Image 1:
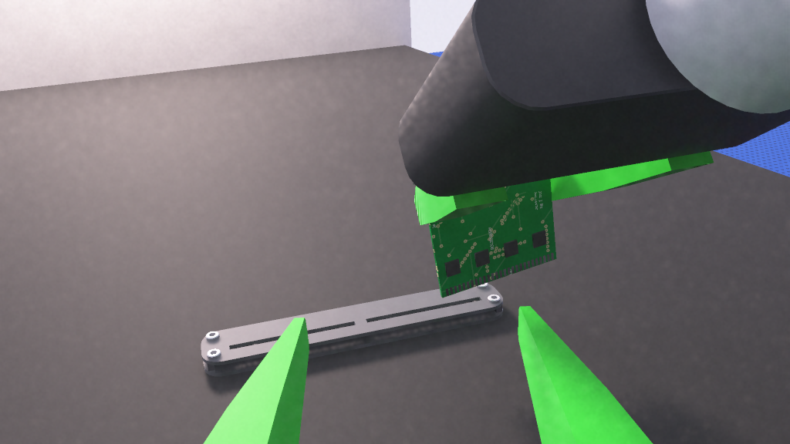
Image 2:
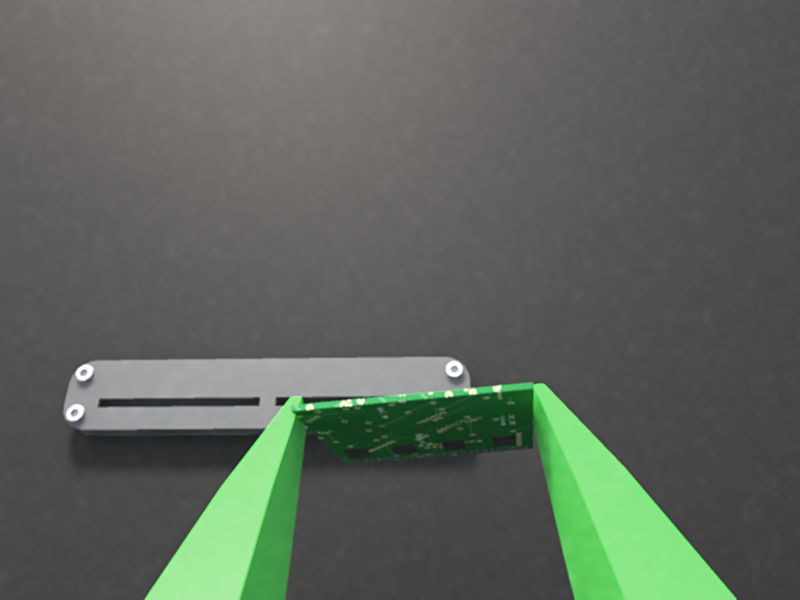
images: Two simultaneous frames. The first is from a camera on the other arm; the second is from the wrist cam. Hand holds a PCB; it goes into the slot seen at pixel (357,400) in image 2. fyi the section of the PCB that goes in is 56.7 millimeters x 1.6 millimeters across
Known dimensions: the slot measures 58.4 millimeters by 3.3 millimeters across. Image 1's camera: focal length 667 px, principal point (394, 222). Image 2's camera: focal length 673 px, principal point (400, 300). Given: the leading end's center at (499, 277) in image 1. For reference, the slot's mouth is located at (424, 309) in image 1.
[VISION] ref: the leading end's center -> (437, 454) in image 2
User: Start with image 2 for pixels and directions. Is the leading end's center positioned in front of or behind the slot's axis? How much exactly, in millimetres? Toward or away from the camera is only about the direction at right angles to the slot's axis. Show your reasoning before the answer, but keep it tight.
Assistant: Image 2: leading end at (437, 454), slot at (357, 400)
Image 1: leading end at (499, 277), slot at (424, 309)
Let g be the gap along the axis, d the offset away from image 2's camera, and s the offset to the right in image 2
s ≈ 22.9 mm
In image 2 it looks -22.5 mm out along the axis: 0.33 g + 0.93 d - 0.14 s = -22.5
In image 1 it looks 13.1 mm out along the axis: 0.85 g + 0.46 d + 0.24 s = 13.1
Solving: g = 25.0 mm, d = -29.6 mm
Answer: In front, 29.6 mm
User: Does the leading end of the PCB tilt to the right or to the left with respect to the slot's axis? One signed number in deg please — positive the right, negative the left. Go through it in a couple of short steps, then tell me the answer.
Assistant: Leading end at (437, 454)
50 mm back along its center line: (412, 403)
If it were straight, that would be at (439, 401)
The difference has a component of 27.5 px to the left
At about 4.24 px/mm, that's 27.5 / 4.24 = 6.5 mm
Its back end leans asin(6.5 / 50) = 7° that way, so its leading end points to the right
Answer: 7
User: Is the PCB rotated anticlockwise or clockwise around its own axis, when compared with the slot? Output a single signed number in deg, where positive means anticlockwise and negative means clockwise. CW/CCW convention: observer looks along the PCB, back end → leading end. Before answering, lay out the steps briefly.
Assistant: Across its leading end, its midline runs from (348, 461) to (529, 446)
Matched to the slot, that would run from (348, 457) to (530, 450)
So it's rolled about 3° anticlockwise
Answer: 3
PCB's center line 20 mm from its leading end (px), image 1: (495, 238)
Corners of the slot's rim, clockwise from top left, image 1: (365, 319), (479, 296), (482, 300), (367, 322)
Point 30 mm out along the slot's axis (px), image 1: (422, 254)
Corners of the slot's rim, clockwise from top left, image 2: (275, 397), (440, 395), (440, 404), (275, 405)
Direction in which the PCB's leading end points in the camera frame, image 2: [0.17, 0.44, 0.88]
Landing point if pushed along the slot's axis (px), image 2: (436, 472)
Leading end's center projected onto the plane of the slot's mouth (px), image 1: (499, 325)
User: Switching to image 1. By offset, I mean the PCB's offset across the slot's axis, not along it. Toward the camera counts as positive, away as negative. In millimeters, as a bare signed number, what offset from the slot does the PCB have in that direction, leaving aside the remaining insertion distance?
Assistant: 13.7
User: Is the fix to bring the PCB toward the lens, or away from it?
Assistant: Away from the lens, 13.7 mm.
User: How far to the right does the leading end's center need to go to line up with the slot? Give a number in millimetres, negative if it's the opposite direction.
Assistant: -34.8
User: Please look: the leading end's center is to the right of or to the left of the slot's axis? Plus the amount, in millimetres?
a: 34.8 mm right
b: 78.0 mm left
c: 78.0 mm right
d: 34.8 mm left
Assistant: a
